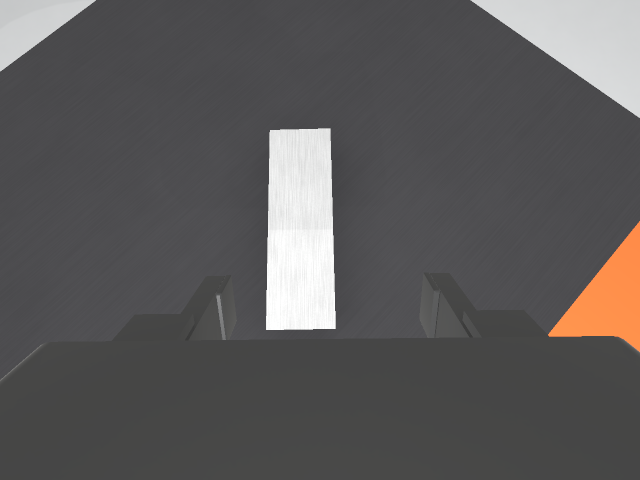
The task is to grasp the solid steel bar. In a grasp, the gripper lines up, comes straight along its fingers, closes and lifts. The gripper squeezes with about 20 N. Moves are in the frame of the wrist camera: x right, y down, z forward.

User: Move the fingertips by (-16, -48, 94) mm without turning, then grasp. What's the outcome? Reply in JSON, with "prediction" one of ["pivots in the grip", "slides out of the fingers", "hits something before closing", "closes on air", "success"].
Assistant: {"prediction": "success"}
